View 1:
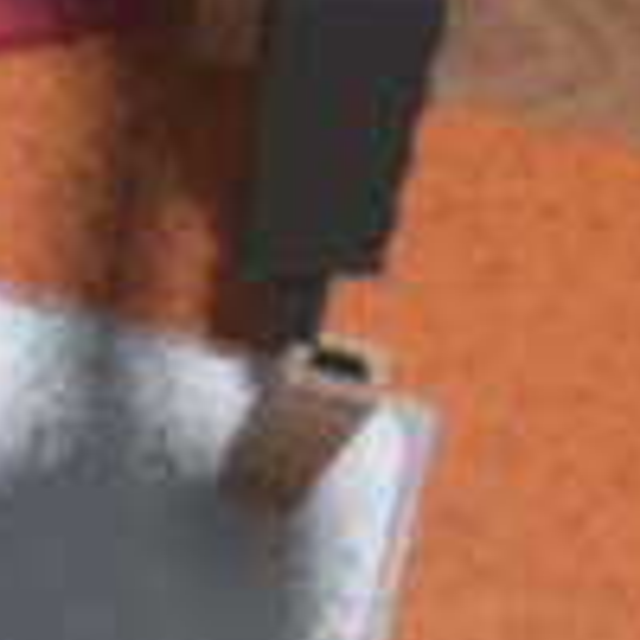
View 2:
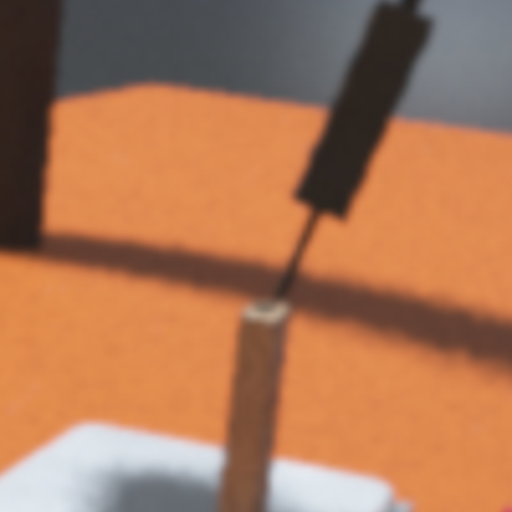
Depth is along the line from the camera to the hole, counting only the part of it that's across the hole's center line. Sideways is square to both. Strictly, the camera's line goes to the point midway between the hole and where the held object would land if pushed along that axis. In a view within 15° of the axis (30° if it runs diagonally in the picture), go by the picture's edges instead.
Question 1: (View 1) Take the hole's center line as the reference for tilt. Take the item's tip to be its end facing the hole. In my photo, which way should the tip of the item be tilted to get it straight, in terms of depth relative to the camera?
Away from the camera

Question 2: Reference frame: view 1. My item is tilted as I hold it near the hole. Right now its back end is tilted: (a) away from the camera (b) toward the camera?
a

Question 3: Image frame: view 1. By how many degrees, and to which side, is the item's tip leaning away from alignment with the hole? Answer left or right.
13 degrees, right

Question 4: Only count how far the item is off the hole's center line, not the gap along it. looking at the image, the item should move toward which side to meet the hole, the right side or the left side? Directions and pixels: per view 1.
the right side

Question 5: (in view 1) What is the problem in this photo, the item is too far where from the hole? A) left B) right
A

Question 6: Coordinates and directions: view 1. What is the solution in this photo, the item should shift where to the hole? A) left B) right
B
